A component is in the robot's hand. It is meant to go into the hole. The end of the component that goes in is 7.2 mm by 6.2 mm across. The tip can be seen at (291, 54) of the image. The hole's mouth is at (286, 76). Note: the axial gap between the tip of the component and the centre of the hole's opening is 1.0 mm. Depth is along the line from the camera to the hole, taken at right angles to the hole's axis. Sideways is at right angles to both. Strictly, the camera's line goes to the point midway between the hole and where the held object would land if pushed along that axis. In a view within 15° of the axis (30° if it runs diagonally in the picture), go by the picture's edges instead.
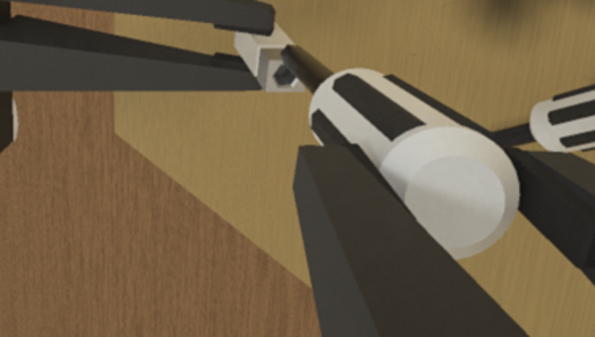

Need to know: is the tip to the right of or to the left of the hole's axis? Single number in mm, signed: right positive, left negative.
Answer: 5.1
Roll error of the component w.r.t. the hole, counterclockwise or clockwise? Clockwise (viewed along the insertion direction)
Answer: Clockwise
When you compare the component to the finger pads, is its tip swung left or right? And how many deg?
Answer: Right, 8°
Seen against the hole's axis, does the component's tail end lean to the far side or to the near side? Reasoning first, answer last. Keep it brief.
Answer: If it were straight, the component would be seen about 30° from end-on
It's seen about 12° from end-on
Its tail end leans 30 - 12 = 18° to the near side, so its tip points to the far side
Answer: Near side
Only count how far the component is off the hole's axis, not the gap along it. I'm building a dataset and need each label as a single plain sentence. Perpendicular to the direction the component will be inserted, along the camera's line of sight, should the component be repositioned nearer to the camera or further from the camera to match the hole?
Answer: It should be repositioned further from the camera.
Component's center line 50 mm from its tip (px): (326, 86)
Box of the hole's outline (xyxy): [275, 66, 298, 85]
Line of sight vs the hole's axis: 31°
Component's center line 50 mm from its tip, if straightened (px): (360, 137)
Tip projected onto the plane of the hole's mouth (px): (290, 53)
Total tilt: 18°
